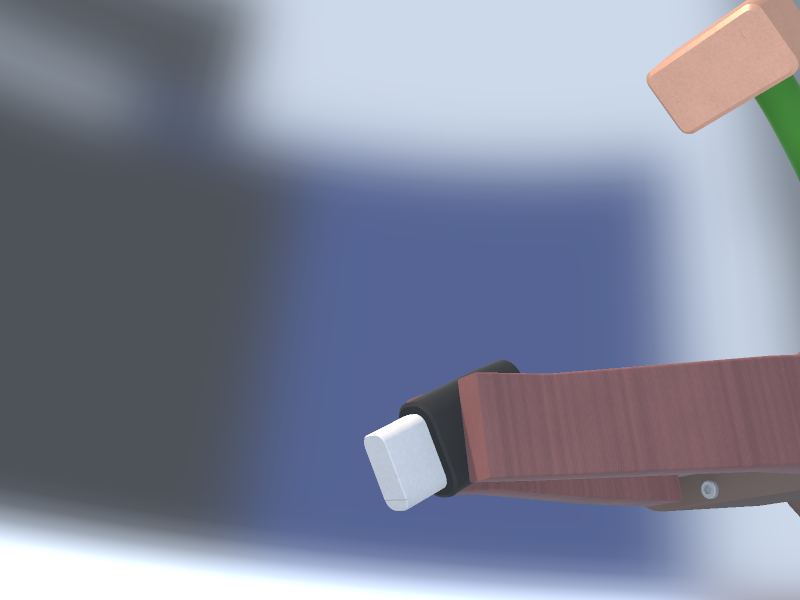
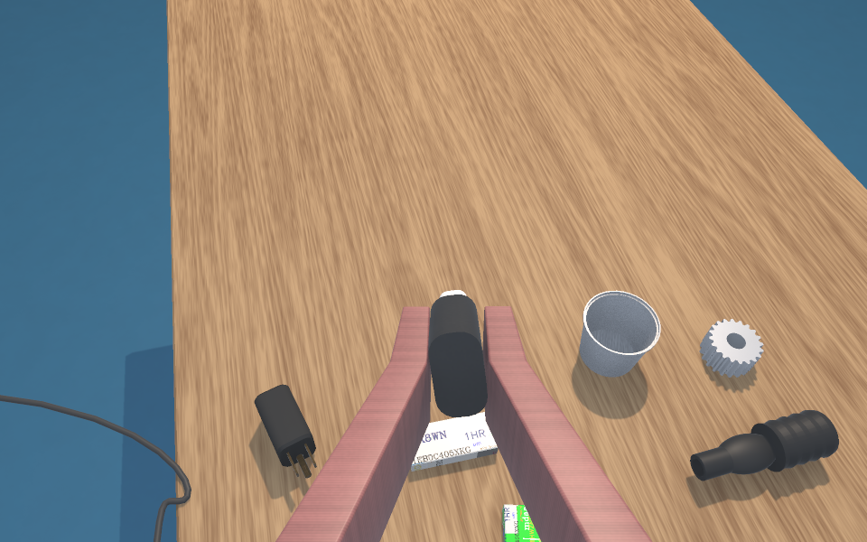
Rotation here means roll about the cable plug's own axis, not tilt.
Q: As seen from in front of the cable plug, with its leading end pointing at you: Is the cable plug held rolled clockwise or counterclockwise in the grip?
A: Clockwise
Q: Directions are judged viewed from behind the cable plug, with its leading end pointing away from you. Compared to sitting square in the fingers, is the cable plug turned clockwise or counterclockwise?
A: Counterclockwise
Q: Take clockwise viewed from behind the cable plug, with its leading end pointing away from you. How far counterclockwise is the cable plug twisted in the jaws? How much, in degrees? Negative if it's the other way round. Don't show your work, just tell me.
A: 7
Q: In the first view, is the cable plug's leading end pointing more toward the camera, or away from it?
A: Toward
